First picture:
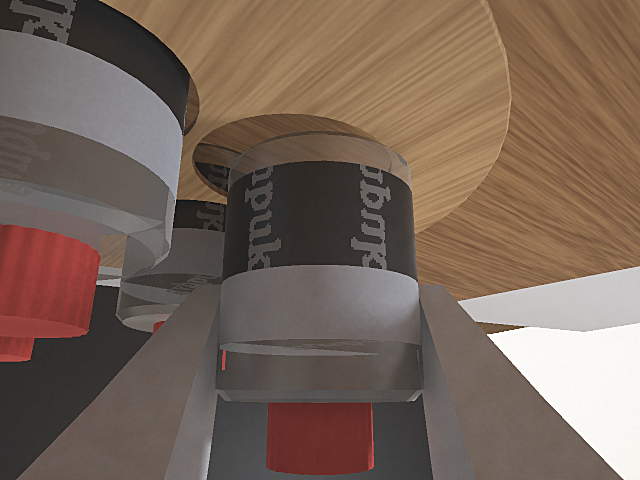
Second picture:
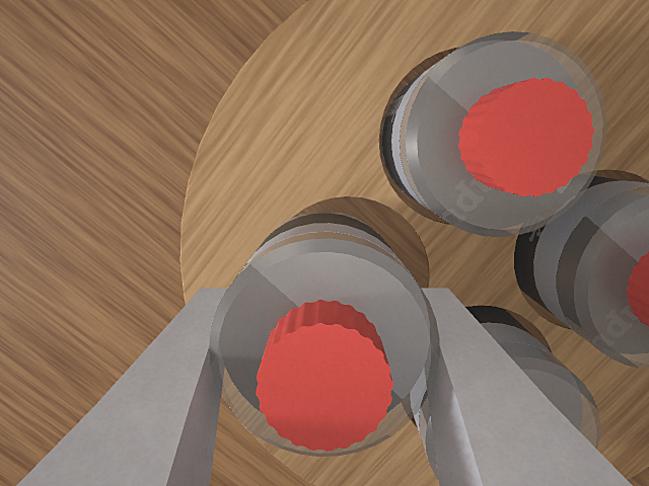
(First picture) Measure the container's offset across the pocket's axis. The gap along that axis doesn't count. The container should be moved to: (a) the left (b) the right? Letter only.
a
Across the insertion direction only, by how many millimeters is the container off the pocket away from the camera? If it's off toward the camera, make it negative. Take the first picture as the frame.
-1.5 mm
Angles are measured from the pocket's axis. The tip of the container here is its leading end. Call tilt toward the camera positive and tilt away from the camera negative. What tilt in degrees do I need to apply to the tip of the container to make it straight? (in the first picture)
-3°
